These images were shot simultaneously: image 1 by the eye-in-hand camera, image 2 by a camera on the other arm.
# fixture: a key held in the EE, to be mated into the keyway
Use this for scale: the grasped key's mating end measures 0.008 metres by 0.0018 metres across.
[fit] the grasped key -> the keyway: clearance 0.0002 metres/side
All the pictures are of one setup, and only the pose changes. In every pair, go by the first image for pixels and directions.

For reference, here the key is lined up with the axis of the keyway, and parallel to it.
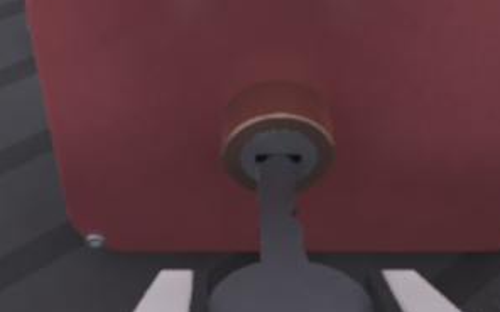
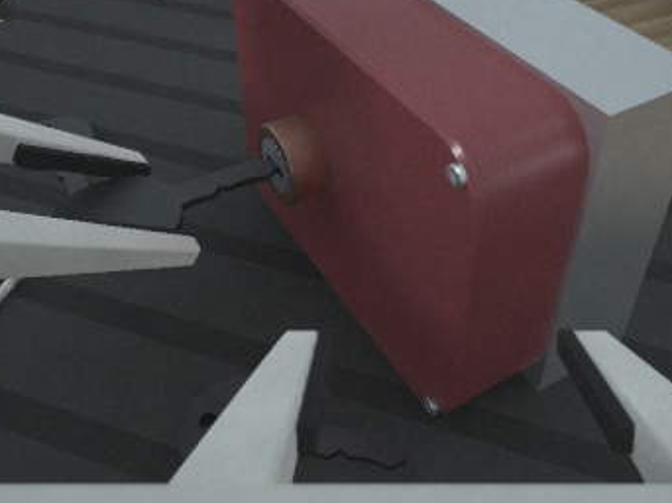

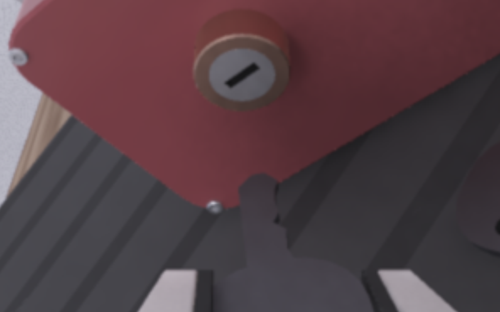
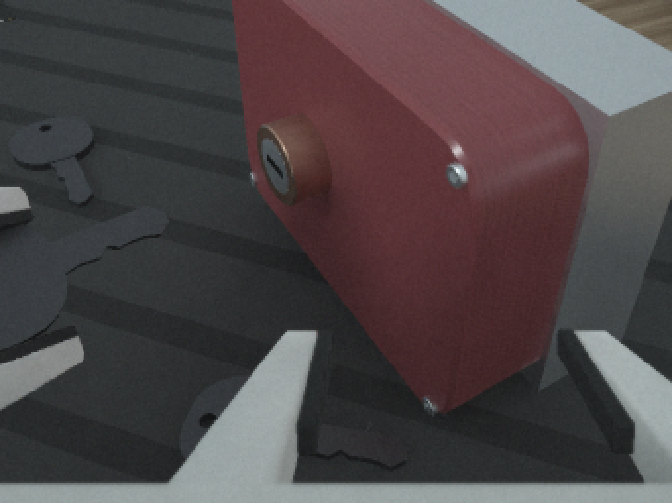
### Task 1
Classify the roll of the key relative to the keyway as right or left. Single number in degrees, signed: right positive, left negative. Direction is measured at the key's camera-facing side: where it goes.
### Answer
31
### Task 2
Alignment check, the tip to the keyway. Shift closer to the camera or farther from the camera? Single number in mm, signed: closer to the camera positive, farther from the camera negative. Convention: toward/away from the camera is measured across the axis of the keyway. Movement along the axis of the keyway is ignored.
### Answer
3
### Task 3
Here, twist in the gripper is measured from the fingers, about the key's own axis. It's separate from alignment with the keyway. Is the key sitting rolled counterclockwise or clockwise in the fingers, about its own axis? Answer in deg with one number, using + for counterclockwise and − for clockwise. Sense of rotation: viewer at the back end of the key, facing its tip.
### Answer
11
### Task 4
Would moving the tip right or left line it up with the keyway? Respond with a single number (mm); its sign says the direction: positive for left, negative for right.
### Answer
3
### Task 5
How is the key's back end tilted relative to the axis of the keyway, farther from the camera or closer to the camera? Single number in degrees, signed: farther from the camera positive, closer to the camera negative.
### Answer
-10
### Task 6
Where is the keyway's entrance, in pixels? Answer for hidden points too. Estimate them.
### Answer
[242, 75]
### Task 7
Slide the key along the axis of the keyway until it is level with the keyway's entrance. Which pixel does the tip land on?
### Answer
[254, 85]
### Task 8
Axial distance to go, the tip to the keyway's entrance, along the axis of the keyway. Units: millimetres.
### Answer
28 mm

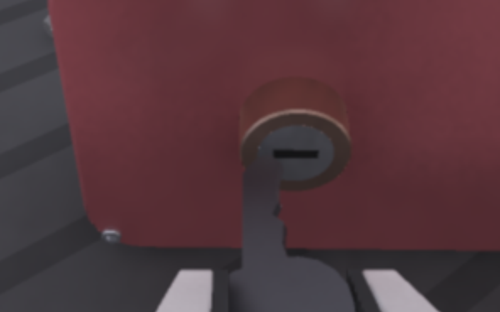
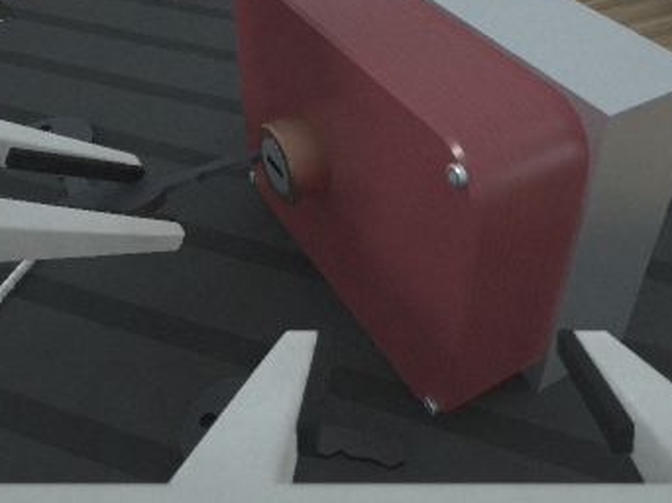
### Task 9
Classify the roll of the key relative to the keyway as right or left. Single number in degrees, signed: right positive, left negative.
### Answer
-21
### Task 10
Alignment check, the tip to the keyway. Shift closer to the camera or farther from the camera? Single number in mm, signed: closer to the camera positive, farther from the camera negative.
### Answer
-1
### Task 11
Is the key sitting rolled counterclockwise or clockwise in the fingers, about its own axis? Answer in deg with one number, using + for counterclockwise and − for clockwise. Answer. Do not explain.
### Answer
21
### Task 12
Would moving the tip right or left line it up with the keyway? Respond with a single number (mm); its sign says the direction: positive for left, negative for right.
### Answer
-6
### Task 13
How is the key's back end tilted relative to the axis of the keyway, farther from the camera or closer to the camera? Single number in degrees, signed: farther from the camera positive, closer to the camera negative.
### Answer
0
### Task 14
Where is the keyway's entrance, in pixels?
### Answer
[295, 153]
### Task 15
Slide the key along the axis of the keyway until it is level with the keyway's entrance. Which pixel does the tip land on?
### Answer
[264, 153]
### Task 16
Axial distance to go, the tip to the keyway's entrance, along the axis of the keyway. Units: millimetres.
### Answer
2 mm
